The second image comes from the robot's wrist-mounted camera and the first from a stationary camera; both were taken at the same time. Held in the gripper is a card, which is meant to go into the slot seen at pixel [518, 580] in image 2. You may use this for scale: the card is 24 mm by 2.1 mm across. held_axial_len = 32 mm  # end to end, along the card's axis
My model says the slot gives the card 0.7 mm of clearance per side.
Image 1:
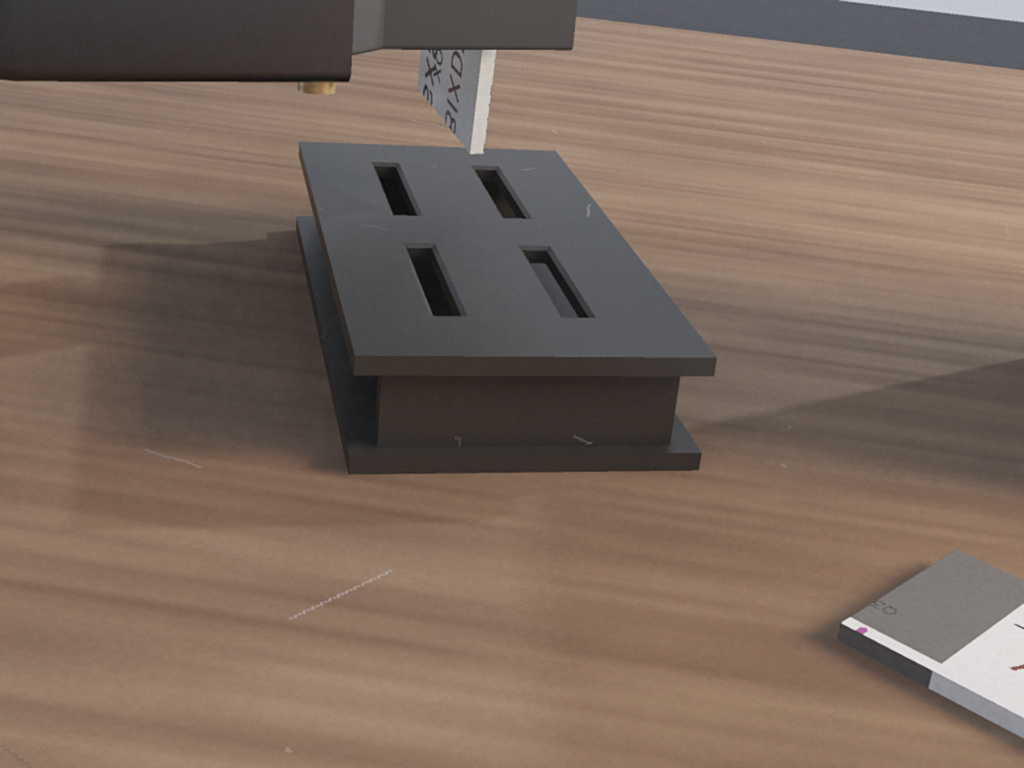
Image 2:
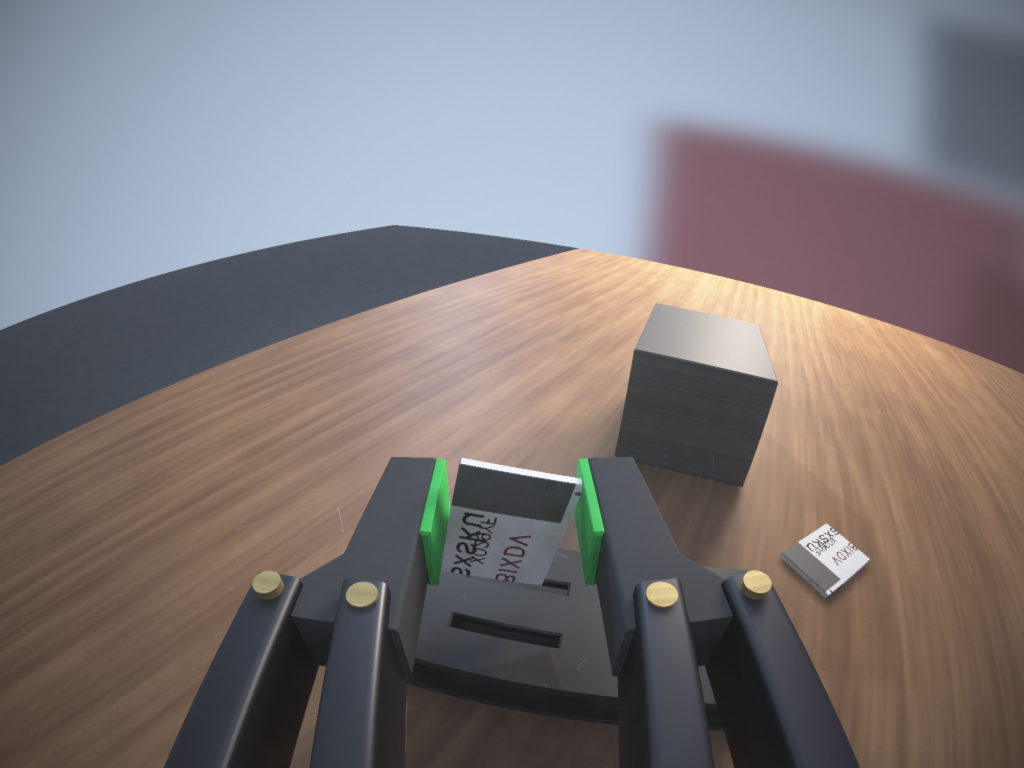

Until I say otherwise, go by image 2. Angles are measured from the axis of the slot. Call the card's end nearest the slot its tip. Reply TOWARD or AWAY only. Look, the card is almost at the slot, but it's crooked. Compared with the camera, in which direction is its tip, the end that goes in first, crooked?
AWAY
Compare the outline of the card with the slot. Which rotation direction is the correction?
Clockwise
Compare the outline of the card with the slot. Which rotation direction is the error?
Counterclockwise
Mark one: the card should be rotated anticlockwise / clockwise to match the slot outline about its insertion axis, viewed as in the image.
clockwise
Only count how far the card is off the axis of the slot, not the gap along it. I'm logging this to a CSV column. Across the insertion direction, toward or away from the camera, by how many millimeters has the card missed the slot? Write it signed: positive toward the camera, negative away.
6.8
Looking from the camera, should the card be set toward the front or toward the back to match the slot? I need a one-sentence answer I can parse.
It should be set toward the back.
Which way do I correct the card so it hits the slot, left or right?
right
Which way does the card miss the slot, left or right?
left
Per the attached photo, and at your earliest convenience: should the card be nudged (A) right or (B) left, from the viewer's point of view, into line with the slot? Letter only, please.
A
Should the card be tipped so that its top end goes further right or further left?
left
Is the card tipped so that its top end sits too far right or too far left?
right
